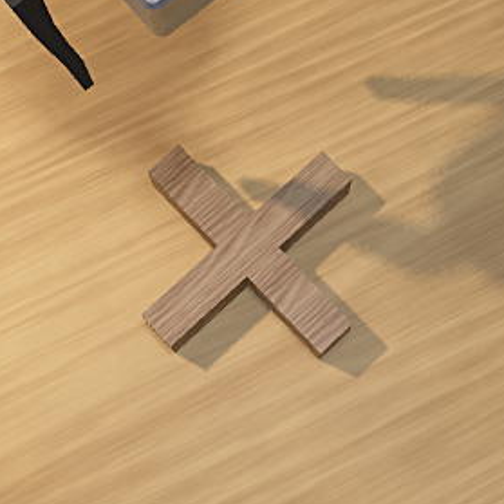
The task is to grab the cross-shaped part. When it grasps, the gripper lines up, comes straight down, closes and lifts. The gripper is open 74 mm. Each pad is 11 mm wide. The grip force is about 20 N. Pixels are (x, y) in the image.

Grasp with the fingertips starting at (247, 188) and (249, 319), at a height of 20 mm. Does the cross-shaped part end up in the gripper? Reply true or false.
true
